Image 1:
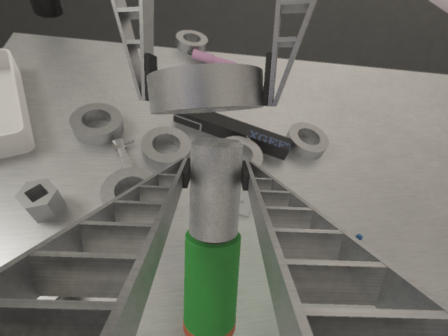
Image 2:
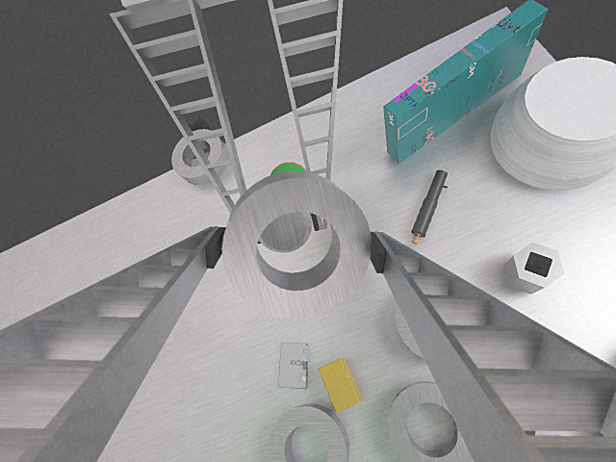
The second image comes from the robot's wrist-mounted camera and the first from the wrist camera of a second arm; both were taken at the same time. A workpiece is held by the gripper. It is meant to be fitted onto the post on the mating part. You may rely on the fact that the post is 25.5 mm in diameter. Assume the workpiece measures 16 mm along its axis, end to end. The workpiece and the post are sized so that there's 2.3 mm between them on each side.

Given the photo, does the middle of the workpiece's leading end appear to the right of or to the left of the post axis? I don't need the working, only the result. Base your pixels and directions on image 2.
Right

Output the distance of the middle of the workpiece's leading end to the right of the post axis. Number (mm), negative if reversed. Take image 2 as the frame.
5.4

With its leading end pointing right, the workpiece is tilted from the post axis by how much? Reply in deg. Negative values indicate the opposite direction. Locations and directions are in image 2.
-6

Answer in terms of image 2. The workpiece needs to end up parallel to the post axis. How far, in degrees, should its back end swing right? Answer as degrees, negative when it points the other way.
-6

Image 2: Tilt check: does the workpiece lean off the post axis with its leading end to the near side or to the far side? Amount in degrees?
1° to the far side
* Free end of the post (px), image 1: [217, 139]
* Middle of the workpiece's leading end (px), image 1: [207, 110]
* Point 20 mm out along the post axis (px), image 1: [219, 97]
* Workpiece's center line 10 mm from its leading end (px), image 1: [206, 89]
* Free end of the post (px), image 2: [282, 226]
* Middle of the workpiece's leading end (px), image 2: [294, 238]
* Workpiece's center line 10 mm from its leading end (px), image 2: [297, 246]
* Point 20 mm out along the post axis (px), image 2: [279, 242]
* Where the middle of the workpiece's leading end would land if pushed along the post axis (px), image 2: [295, 227]
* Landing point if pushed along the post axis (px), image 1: [206, 139]

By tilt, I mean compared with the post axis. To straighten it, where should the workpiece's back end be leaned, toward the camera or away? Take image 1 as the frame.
It should be leaned toward the camera.

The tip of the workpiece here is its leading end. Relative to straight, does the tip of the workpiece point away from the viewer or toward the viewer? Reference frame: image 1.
toward

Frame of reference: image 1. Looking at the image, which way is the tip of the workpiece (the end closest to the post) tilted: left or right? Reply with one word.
right

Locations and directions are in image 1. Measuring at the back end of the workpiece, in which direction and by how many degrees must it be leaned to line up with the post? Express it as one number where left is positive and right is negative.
-6°
